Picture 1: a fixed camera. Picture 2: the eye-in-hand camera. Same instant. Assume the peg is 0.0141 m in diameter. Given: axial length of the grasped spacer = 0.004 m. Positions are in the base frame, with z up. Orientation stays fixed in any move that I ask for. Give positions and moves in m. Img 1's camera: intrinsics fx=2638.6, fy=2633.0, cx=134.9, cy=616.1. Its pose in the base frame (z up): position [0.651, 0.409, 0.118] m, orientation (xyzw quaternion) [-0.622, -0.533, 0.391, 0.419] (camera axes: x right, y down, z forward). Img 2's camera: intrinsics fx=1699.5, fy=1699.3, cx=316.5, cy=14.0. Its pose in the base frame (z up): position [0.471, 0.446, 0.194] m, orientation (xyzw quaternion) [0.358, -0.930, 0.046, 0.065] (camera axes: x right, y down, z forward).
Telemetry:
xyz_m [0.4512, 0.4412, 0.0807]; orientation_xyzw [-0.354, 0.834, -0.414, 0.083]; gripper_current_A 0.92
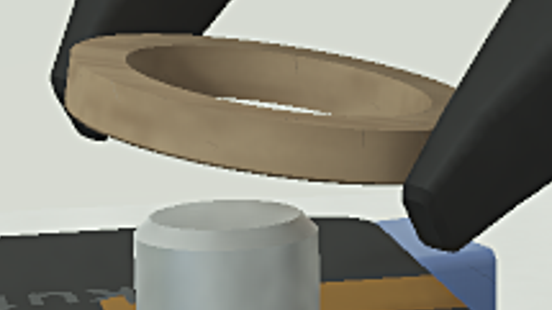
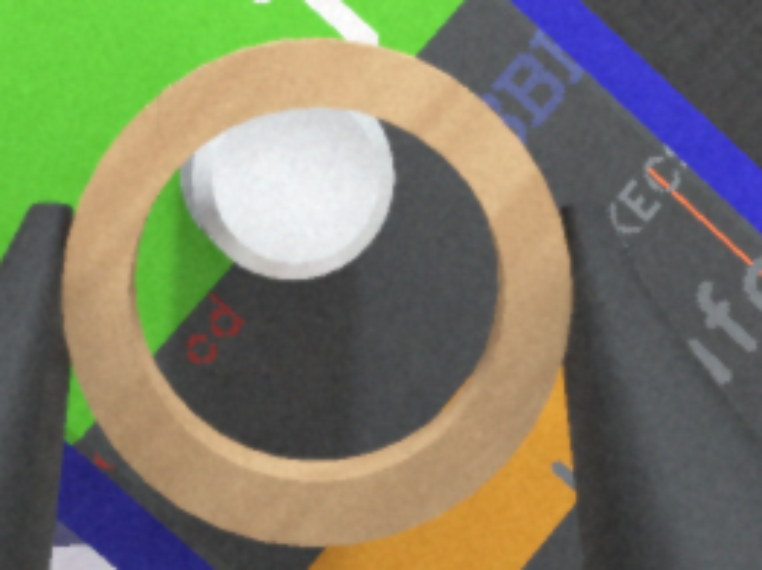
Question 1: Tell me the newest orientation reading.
[-0.354, 0.834, -0.414, 0.083]
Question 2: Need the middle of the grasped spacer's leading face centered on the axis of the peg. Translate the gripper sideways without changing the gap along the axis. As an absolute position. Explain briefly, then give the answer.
Now at [0.4512, 0.4412, 0.0807]
Move by [0.0048, -0.0045, 0.0000]
x: 0.4512 + 0.0048 = 0.4560
y: 0.4412 - 0.0045 = 0.4367
z: 0.0807 + 0.0000 = 0.0807
Answer: [0.4560, 0.4367, 0.0807]
